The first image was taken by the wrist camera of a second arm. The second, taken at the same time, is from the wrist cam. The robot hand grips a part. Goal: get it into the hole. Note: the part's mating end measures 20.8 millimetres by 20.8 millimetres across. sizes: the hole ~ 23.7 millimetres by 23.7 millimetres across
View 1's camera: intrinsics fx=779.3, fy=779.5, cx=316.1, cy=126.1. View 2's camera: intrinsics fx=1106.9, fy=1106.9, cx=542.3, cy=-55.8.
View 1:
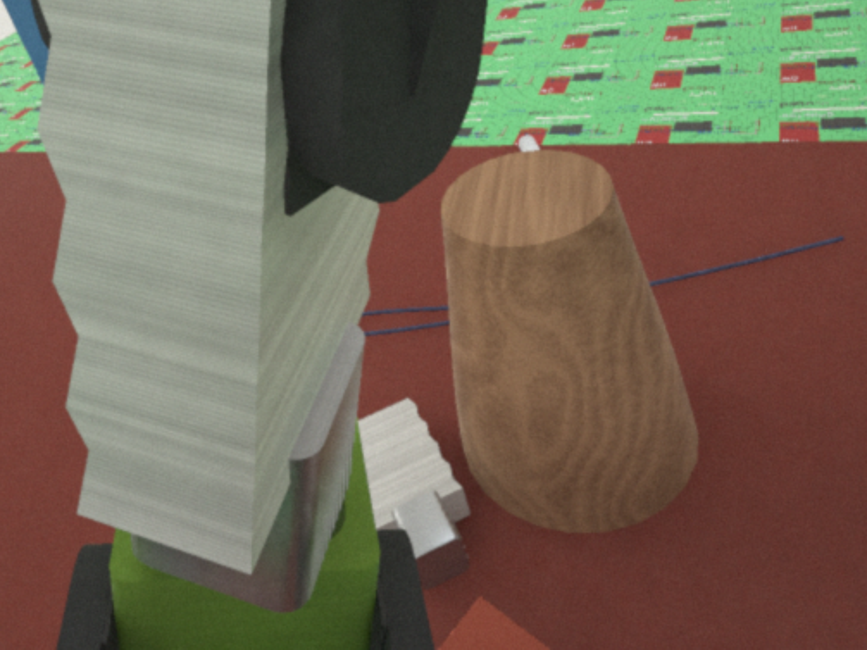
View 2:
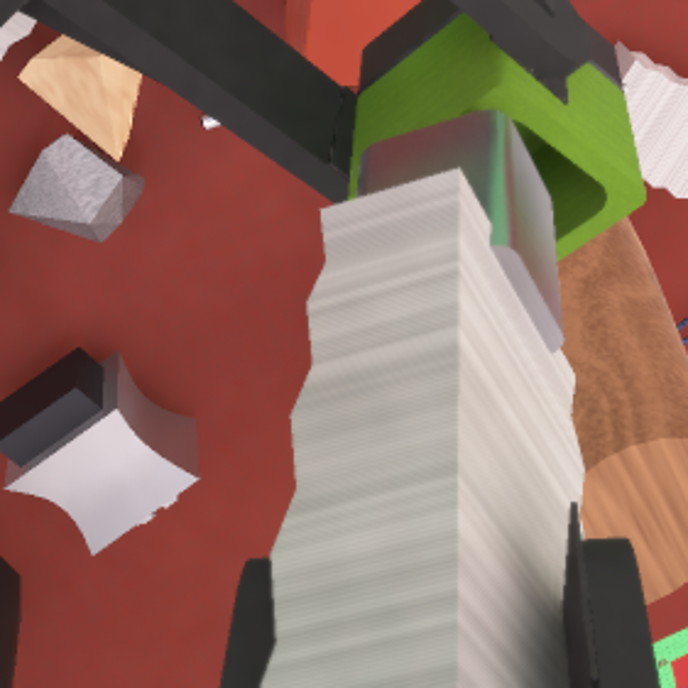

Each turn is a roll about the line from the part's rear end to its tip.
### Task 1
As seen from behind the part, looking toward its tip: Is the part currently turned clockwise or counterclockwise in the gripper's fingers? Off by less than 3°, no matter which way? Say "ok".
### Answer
Counterclockwise
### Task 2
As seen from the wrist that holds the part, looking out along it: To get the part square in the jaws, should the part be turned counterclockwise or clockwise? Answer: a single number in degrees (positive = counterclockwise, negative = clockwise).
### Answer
-22
